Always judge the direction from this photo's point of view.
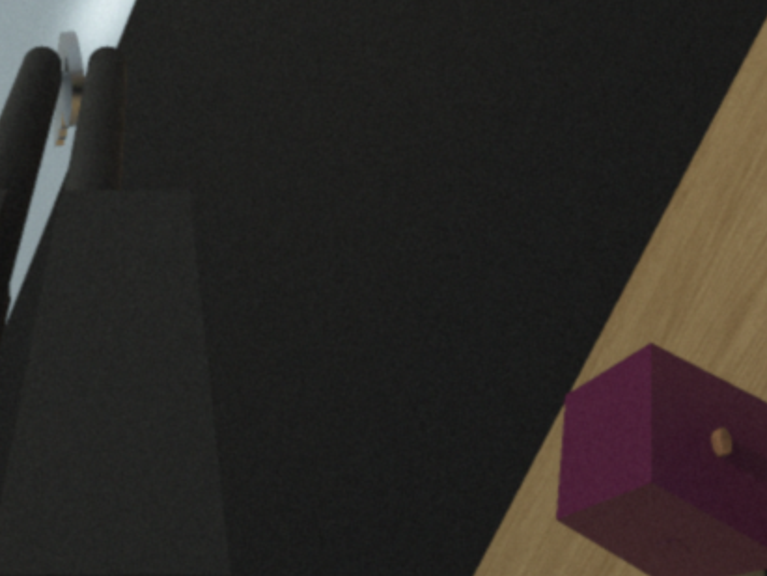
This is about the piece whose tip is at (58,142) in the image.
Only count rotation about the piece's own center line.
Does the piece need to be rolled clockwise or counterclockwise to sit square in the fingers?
clockwise
